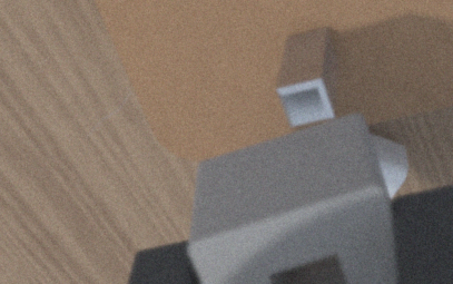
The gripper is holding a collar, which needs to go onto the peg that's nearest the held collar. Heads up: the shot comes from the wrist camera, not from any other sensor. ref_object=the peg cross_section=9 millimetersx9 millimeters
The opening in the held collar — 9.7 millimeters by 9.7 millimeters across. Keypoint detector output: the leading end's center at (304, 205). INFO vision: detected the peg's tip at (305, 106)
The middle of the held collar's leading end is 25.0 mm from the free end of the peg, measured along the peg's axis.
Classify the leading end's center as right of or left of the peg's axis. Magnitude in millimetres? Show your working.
Leading end at (304, 205), peg at (305, 106)
Gap along the axis ≈ 25.0 mm
Pushed straight on, it lands at (314, 117)
Its miss has a component of 10.3 px right
Scale that way ≈ 5.27 px/mm
Offset = 10.3 / 5.27 = 2.0 mm
Answer: right, 2.0 mm
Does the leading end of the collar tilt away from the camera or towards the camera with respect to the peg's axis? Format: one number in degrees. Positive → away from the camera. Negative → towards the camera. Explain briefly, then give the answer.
Leading end at (304, 205)
10 mm back along its center line: (308, 247)
If it were straight, that would be at (299, 250)
The difference has a component of 3.3 px towards the camera
At about 5.32 px/mm, that's 3.3 / 5.32 = 0.6 mm
Its rear end leans asin(0.6 / 10) = 3° that way, so its leading end points away from the camera
Answer: +3
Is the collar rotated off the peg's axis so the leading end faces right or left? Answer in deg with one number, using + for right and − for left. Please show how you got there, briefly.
Leading end at (304, 205)
10 mm back along its center line: (308, 247)
If it were straight, that would be at (299, 250)
The difference has a component of 8.9 px right
At about 6.74 px/mm, that's 8.9 / 6.74 = 1.3 mm
Its rear end leans asin(1.3 / 10) = 7° that way, so its leading end points left
Answer: -7
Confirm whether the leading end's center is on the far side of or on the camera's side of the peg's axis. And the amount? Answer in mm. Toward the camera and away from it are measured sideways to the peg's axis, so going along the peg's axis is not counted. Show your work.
Leading end at (304, 205), peg at (305, 106)
Gap along the axis ≈ 25.0 mm
Pushed straight on, it lands at (314, 117)
Its miss has a component of 9.3 px away from the camera
Scale that way ≈ 4.49 px/mm
Offset = 9.3 / 4.49 = 2.1 mm
Answer: far side, 2.1 mm
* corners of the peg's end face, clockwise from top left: (282, 95), (317, 87), (328, 117), (293, 125)
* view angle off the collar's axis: 37 deg
